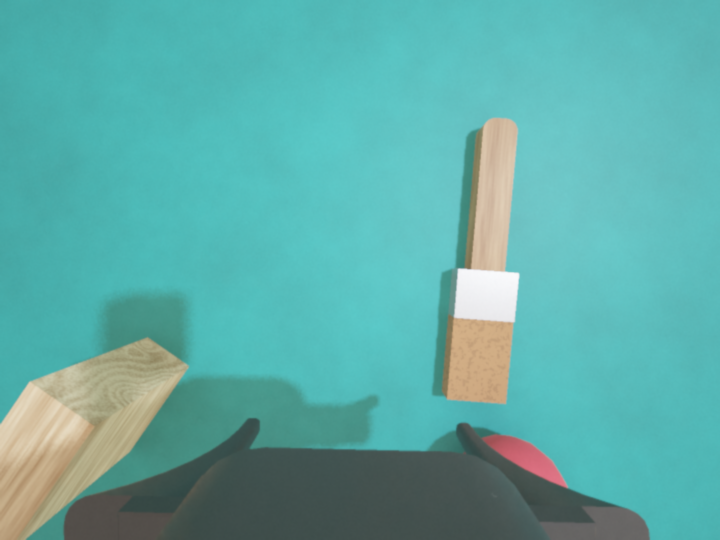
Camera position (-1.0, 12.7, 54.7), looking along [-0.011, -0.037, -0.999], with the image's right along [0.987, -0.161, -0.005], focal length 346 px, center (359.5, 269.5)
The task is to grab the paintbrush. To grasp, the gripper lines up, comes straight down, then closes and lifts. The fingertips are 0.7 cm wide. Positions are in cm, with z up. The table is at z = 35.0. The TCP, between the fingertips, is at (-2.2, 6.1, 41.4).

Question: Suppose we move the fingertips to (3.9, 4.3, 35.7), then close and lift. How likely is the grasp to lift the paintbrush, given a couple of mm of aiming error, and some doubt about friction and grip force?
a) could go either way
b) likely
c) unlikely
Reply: b

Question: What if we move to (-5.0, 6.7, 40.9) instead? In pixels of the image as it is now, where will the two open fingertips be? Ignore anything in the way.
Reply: (194, 415) and (383, 419)

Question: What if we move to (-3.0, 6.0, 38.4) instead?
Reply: (263, 399) and (423, 403)

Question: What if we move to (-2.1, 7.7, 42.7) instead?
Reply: (246, 397) and (463, 402)

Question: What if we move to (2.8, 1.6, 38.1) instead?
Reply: (395, 465) and (552, 469)

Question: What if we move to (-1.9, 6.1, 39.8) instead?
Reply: (277, 406) and (453, 410)

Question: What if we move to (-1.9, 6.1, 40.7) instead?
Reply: (272, 416) and (459, 421)

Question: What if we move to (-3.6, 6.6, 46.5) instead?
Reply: (139, 517) and (453, 524)

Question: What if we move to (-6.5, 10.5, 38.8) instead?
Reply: (169, 319) and (334, 323)
